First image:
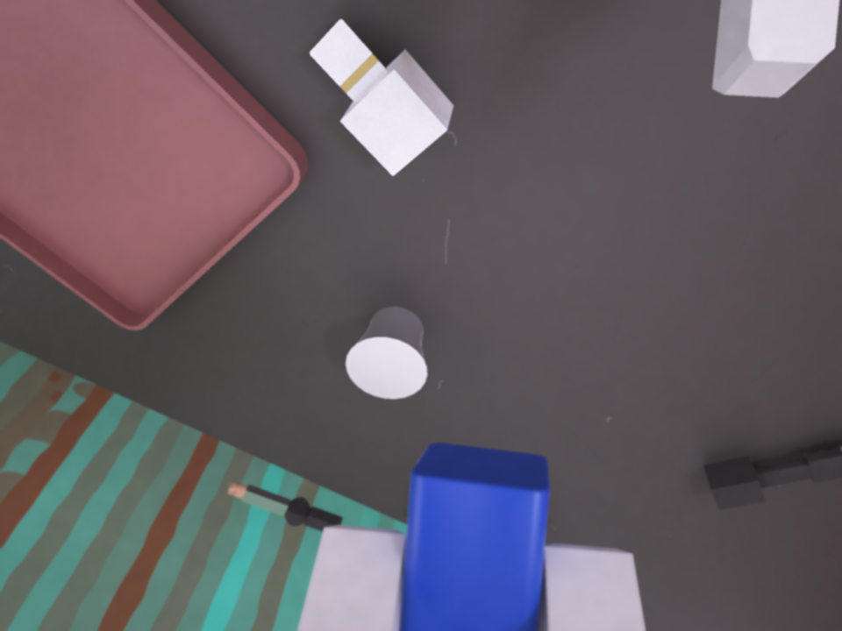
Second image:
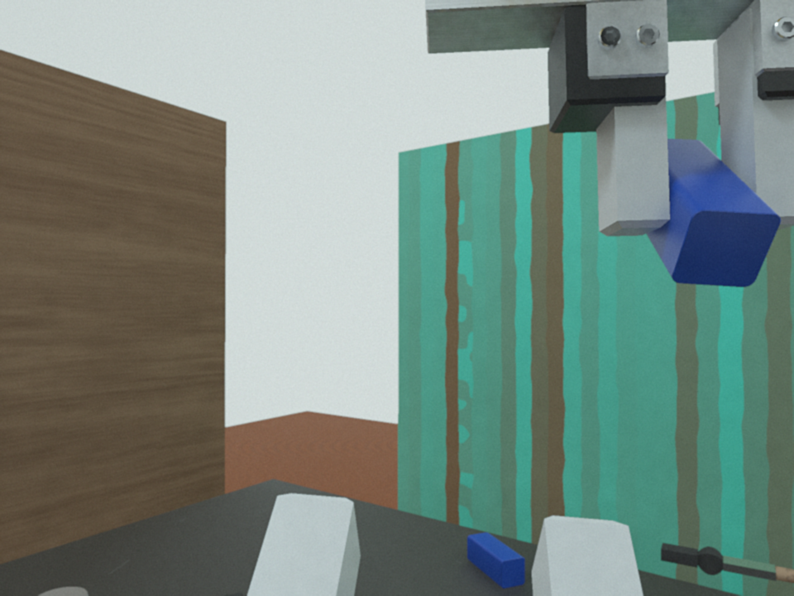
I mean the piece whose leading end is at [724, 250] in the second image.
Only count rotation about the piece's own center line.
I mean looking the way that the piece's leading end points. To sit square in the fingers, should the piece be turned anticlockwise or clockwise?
Clockwise
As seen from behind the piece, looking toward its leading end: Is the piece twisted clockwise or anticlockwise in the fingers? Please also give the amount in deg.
4.4° anticlockwise
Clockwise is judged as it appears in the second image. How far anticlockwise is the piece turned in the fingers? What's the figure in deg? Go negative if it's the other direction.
-4.4
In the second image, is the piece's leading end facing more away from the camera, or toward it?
Toward
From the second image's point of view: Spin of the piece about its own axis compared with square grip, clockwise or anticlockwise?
Clockwise
